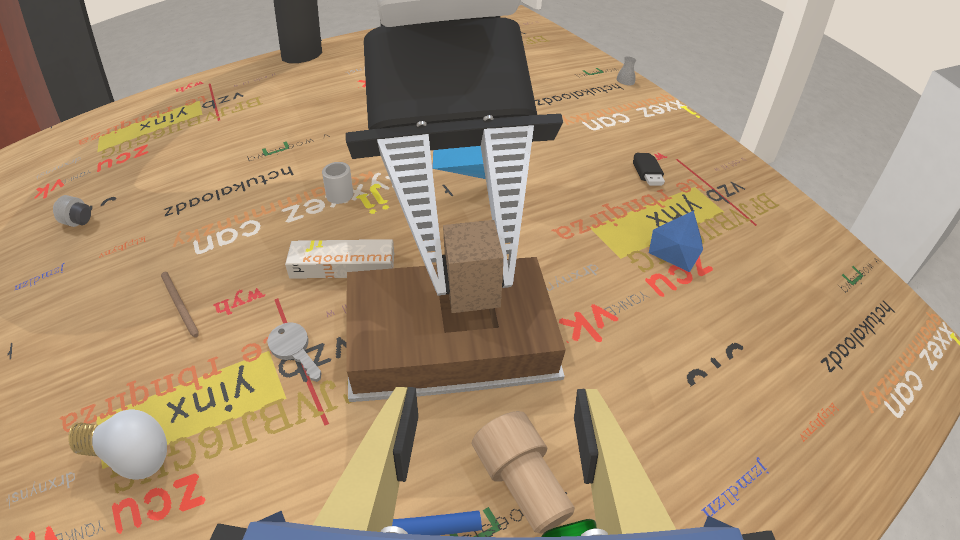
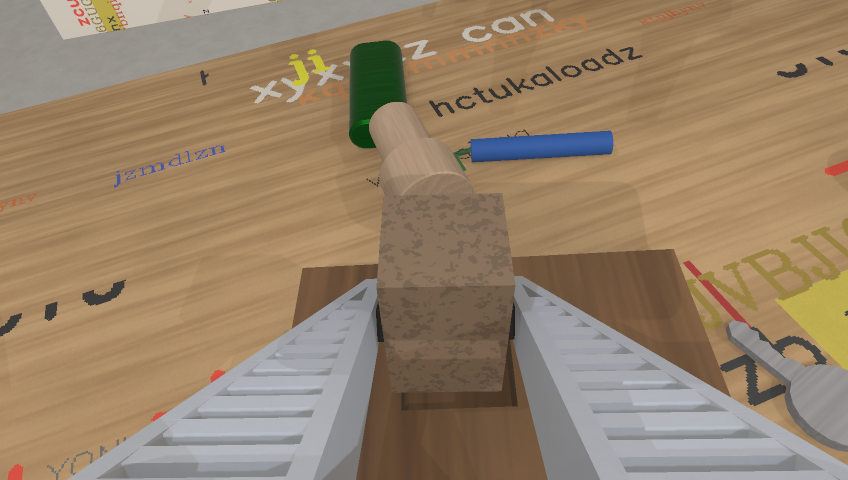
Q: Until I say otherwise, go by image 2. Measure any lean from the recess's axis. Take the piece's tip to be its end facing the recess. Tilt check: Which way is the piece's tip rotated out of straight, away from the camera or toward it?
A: The tip is rotated 2.4° toward the camera.

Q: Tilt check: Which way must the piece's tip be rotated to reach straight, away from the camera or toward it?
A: The tip must be rotated 2.4° away from the camera.

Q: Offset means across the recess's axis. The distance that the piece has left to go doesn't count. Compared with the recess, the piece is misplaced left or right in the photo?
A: Left

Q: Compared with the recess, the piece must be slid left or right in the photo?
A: Right

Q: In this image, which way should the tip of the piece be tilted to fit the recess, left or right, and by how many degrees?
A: Right, 2.8 degrees

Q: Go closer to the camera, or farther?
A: Farther.
